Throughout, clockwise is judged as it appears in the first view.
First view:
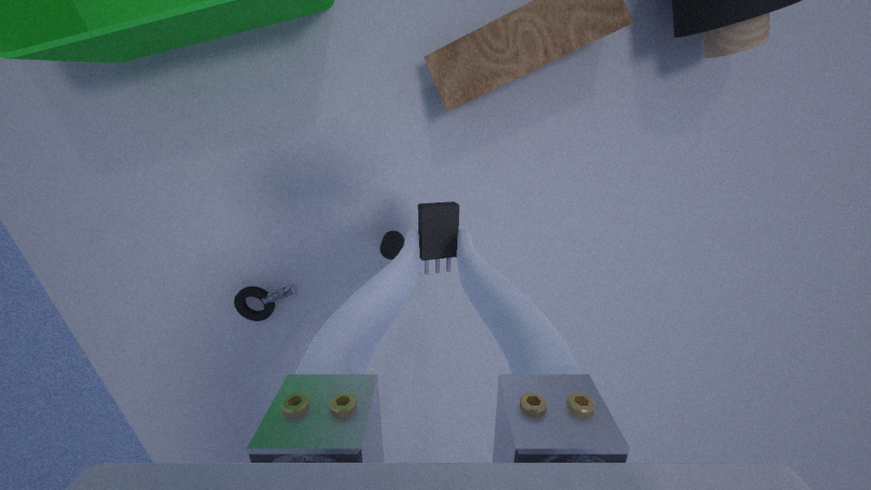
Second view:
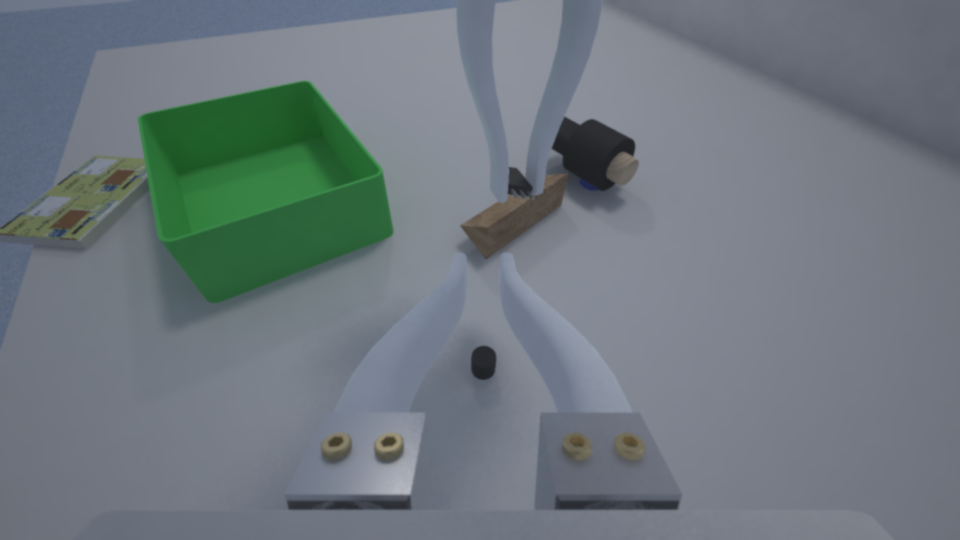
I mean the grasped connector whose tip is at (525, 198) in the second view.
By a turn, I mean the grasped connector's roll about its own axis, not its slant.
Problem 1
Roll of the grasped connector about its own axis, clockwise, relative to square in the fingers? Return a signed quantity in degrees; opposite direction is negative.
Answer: -18

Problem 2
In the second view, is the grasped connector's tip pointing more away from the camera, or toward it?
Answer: toward

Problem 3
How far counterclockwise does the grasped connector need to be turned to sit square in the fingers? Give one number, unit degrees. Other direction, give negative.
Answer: -18

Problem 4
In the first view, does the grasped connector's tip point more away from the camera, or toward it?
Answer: away
